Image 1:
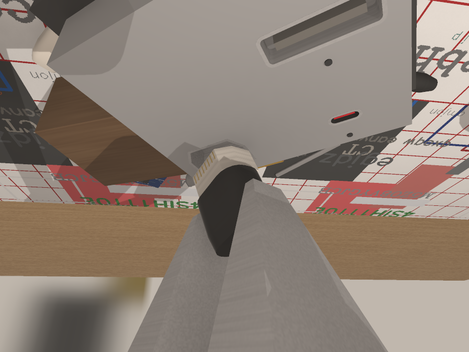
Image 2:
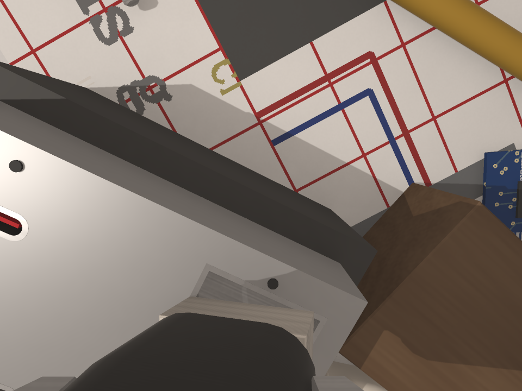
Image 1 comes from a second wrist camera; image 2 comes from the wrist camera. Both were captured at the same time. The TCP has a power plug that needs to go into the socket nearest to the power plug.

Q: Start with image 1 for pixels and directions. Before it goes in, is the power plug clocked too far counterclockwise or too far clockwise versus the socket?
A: counterclockwise
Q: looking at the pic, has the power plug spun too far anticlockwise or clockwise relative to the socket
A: anticlockwise
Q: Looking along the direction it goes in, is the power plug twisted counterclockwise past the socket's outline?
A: Yes.
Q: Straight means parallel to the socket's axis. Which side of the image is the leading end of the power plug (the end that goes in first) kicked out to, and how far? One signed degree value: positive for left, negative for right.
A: 18°
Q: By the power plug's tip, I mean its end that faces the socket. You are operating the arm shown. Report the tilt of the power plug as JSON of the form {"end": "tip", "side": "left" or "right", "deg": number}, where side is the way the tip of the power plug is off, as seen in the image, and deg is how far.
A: {"end": "tip", "side": "left", "deg": 18}
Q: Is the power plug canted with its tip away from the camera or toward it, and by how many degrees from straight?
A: Tip away from the camera, 9°
